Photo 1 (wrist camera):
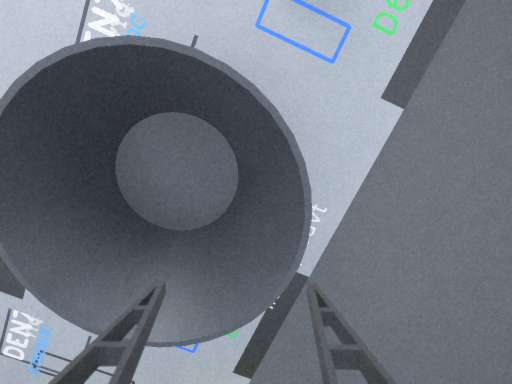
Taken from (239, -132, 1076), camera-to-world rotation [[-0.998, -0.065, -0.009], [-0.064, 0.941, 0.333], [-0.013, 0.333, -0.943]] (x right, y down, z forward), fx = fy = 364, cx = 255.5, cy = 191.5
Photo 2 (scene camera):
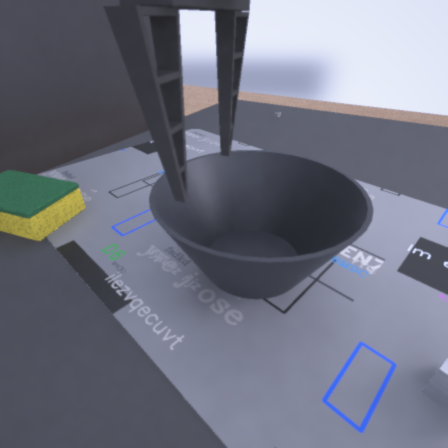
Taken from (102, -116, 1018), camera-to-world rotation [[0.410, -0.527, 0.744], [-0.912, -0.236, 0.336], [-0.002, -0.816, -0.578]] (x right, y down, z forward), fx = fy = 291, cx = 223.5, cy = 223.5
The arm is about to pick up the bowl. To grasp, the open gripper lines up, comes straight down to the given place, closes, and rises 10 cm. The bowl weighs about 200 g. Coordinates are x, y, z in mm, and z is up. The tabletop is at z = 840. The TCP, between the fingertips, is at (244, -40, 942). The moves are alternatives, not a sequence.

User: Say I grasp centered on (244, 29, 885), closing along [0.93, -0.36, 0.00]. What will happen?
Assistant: A finger hits the bowl on the way in.

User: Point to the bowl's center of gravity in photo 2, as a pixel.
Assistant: (254, 231)

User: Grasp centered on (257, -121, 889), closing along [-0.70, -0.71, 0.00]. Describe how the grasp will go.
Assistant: It swings in the fingers, since they grip too far from its center of mass.

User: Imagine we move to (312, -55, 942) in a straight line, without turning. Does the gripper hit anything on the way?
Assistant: No.

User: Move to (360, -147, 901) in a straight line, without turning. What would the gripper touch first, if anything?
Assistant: The bowl
